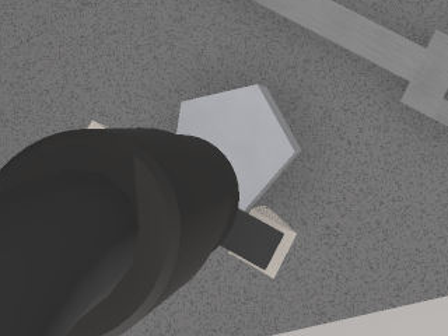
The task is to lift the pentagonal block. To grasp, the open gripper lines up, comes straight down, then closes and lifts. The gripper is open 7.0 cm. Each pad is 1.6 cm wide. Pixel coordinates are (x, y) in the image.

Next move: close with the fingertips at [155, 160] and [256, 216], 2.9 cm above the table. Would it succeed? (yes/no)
yes
